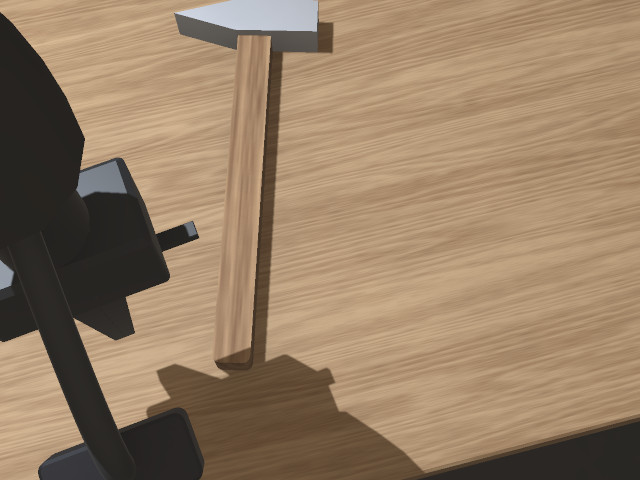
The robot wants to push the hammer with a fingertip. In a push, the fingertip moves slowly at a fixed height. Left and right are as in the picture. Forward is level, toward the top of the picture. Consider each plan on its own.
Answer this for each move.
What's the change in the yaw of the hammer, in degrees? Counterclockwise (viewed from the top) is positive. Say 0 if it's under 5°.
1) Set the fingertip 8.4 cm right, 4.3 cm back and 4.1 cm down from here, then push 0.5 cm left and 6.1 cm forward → 0
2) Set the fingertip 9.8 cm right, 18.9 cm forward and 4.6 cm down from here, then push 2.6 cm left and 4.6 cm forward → -22
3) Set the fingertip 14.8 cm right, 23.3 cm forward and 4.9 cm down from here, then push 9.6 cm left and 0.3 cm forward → 0
